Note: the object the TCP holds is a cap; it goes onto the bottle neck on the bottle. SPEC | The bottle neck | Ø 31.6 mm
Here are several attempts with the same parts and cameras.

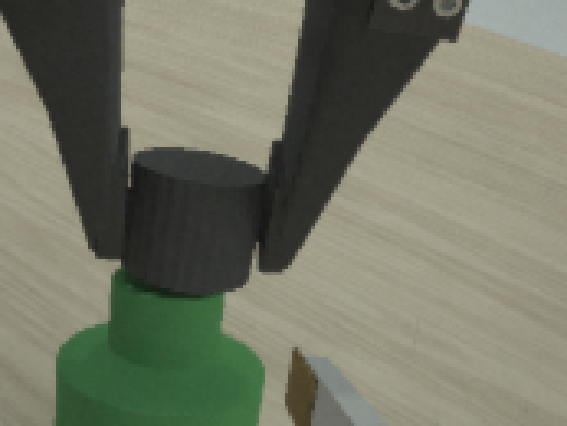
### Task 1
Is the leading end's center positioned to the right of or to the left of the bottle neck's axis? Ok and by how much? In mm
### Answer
right, 4 mm
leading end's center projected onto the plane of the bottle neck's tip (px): (183, 278)
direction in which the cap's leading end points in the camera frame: [-0.12, 0.91, 0.40]
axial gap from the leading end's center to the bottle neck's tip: 4 mm

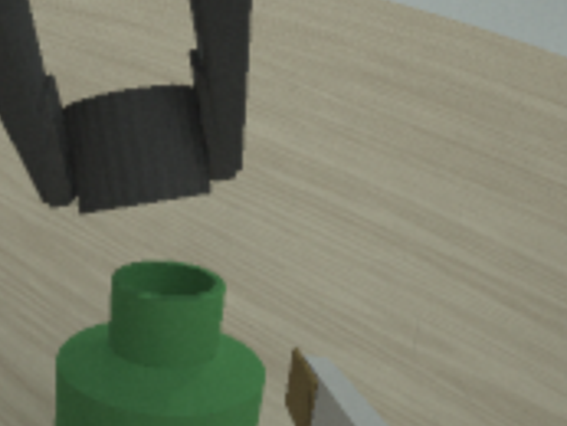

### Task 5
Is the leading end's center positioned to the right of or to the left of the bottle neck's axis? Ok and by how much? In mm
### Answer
left, 8 mm
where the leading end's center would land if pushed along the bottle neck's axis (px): (140, 274)
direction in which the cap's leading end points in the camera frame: [0.16, 0.98, 0.10]
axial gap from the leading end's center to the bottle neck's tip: 20 mm

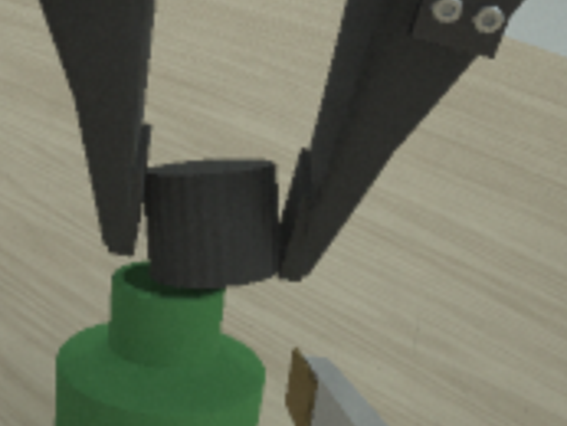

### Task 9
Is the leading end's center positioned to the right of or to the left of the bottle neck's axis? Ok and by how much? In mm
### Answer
right, 12 mm
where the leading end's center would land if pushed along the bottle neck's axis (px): (213, 281)
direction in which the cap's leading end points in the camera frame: [0.08, 0.97, 0.25]
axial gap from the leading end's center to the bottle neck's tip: 3 mm

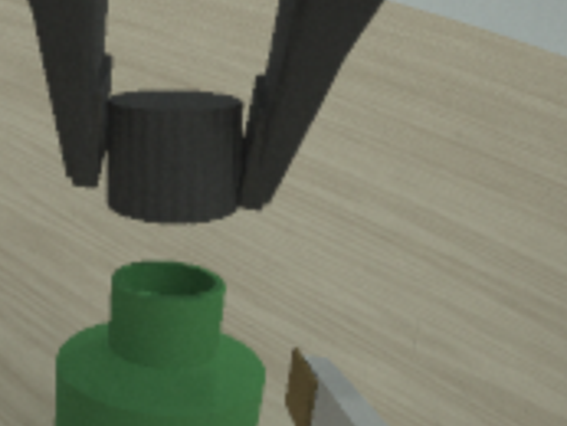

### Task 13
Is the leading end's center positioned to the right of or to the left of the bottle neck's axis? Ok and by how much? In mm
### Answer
left, 1 mm
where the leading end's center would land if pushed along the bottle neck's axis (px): (167, 272)
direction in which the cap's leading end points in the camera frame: [0.01, 0.92, 0.38]
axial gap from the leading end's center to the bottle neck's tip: 20 mm

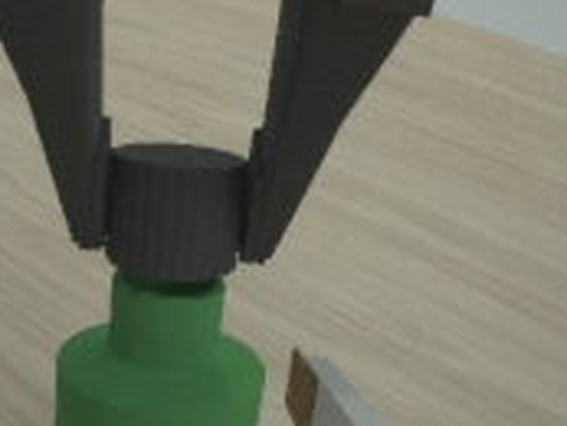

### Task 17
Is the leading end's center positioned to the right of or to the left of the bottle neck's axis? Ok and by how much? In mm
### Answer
0 mm
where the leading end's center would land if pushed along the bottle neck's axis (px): (169, 278)
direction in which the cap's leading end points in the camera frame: [-0.06, 0.94, 0.34]
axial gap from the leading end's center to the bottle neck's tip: 6 mm

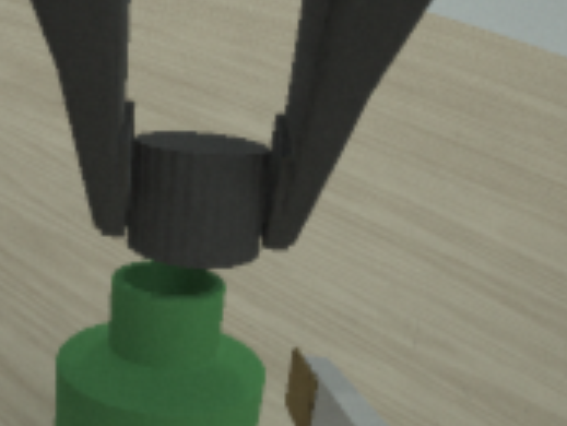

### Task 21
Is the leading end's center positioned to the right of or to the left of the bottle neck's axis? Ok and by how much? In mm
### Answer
right, 6 mm
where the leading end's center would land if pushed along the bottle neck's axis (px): (190, 280)
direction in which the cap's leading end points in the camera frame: [-0.05, 0.94, 0.34]
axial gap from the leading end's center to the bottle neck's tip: 10 mm

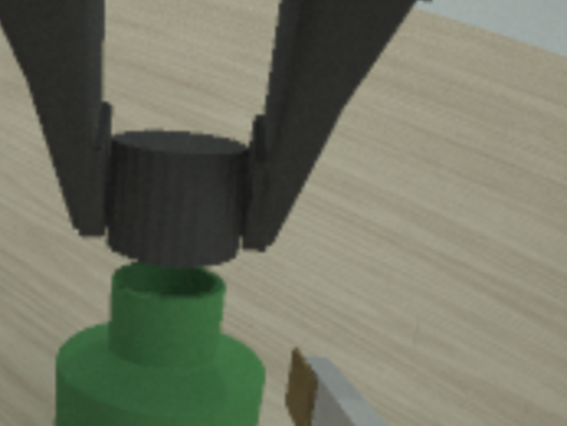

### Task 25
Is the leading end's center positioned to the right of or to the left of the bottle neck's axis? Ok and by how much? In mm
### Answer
0 mm
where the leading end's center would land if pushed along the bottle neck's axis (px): (169, 277)
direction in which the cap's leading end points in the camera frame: [-0.06, 0.94, 0.34]
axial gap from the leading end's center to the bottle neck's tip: 9 mm

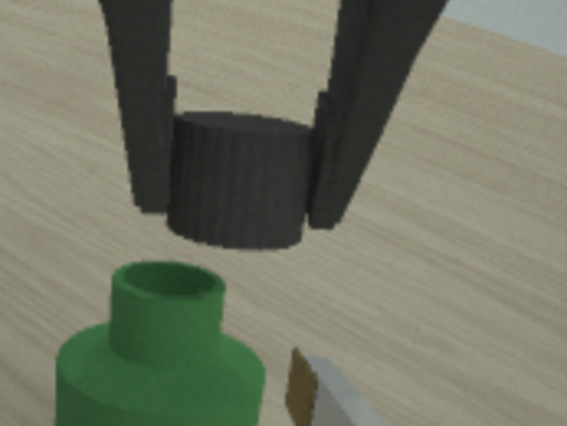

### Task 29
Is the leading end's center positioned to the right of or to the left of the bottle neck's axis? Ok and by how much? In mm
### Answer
right, 16 mm
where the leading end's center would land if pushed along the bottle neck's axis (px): (227, 288)
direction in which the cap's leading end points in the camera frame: [-0.06, 0.94, 0.34]
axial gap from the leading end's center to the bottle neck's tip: 17 mm
